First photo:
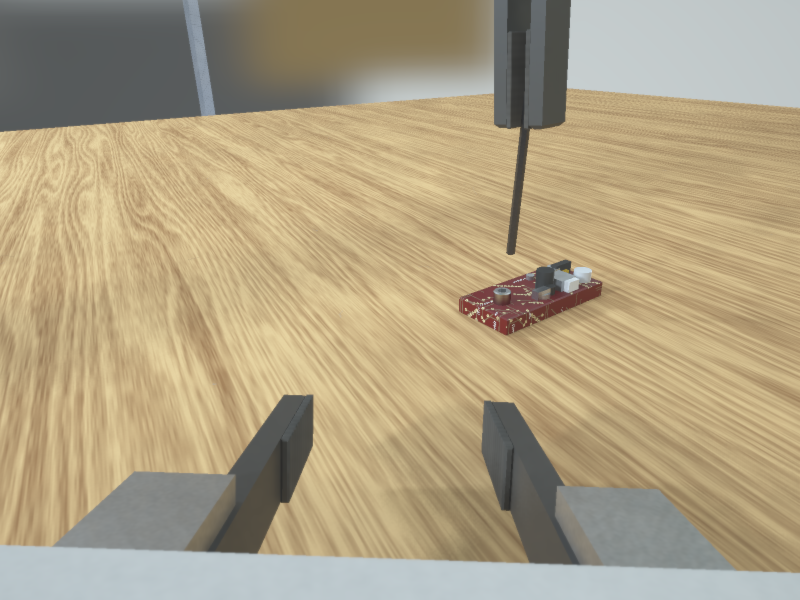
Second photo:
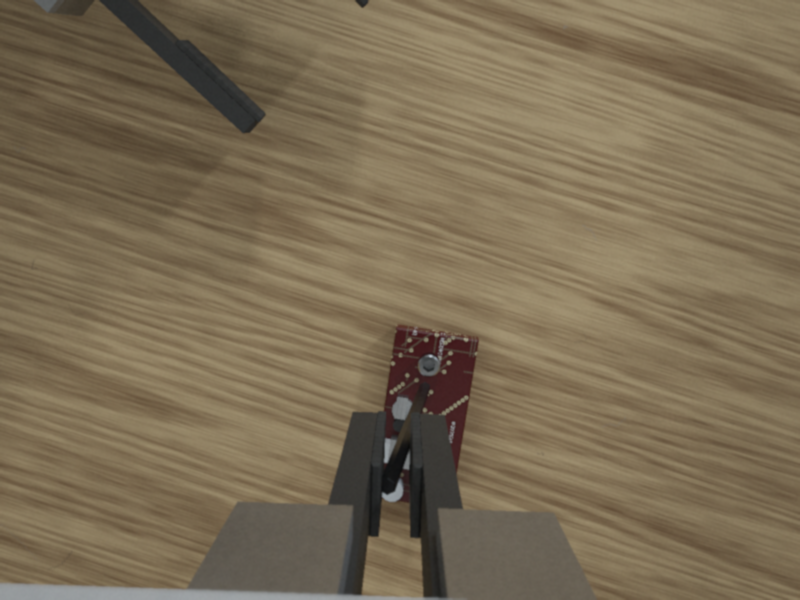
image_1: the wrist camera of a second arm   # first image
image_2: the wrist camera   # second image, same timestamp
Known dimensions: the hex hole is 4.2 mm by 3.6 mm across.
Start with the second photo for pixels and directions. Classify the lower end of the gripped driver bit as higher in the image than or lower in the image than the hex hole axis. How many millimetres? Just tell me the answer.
Lower, 2.9 mm

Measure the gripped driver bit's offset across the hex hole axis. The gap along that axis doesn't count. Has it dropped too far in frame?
Yes

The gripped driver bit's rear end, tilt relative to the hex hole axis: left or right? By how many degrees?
Left, 4 degrees

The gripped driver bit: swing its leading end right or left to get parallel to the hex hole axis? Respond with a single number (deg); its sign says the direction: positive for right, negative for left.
-4
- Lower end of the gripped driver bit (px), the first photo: [510, 253]
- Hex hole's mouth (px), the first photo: [502, 290]
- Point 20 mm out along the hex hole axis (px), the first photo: [505, 244]
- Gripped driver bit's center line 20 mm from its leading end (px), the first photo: [516, 205]
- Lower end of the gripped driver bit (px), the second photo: [425, 387]
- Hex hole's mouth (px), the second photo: [428, 366]
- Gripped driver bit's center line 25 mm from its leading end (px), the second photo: [416, 410]
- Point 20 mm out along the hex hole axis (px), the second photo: [427, 381]
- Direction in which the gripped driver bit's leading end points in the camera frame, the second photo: [0.13, -0.12, 0.98]
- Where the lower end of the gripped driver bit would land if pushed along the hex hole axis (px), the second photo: [426, 375]
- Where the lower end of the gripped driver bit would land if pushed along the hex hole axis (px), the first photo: [508, 288]

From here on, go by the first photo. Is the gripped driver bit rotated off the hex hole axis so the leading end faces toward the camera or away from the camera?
Away

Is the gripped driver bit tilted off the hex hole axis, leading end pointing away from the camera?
Yes
